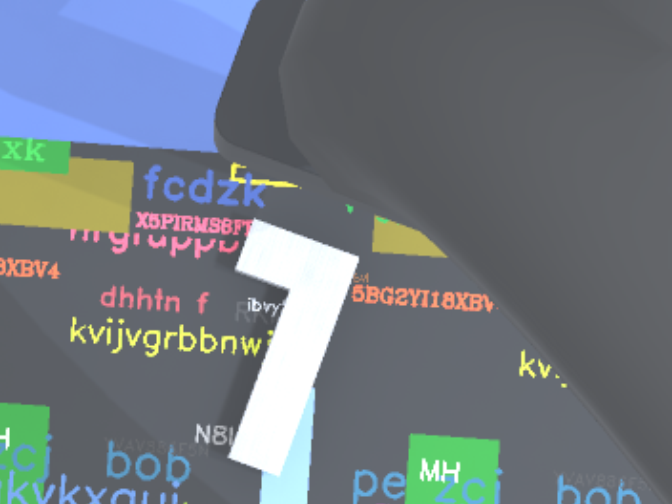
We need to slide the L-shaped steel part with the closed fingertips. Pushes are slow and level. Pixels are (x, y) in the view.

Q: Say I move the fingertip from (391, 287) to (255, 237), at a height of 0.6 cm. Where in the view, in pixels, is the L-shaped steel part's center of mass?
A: (288, 337)

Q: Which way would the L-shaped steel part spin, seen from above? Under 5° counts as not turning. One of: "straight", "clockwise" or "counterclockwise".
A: counterclockwise
